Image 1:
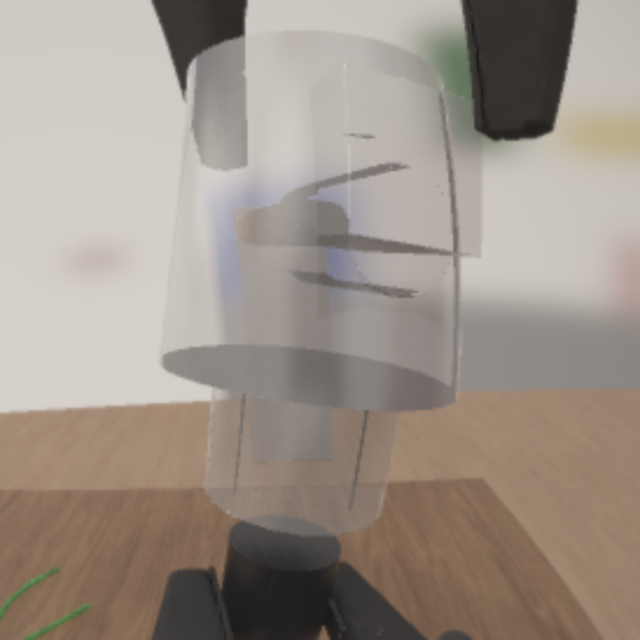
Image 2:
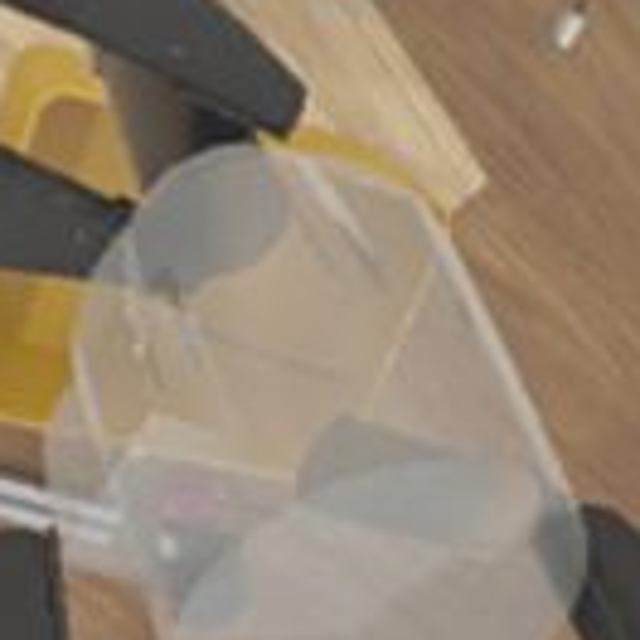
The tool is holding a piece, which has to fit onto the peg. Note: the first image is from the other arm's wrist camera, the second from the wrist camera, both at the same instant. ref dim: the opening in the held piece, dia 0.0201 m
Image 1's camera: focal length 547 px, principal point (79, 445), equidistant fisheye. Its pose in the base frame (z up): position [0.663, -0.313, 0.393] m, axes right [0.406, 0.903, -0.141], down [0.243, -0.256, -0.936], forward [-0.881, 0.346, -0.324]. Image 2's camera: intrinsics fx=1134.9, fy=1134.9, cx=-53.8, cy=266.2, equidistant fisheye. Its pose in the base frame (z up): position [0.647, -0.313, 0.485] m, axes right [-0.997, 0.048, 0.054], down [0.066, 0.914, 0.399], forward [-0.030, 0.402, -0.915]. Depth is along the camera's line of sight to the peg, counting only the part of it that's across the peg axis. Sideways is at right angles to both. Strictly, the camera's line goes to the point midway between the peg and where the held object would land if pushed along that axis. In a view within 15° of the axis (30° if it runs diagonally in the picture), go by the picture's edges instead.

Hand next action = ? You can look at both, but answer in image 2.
It's lined up and straight, so guide it straight on.
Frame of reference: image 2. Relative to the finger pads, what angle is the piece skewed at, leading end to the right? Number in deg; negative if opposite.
0
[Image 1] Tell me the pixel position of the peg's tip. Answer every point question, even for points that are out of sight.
(285, 540)
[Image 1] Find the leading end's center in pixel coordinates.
(293, 493)
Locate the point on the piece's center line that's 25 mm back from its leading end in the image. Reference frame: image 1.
(311, 340)
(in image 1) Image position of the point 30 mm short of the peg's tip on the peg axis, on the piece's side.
(309, 364)
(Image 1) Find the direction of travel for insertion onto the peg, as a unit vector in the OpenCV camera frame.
[0.00, 0.95, 0.33]
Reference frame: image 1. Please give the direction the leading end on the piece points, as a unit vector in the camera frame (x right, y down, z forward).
[0.00, 0.95, 0.33]
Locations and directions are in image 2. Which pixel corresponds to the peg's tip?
(221, 214)
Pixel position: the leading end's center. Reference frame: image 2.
(234, 246)
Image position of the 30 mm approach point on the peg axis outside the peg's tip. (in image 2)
(274, 339)
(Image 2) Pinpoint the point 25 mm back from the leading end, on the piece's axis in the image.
(282, 358)
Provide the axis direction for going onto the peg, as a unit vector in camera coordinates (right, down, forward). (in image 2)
[0.00, -0.52, 0.86]
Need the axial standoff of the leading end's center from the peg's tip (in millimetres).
8.7
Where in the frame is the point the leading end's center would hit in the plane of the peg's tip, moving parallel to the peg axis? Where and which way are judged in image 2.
(221, 214)
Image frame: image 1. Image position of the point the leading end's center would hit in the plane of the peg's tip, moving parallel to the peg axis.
(285, 540)
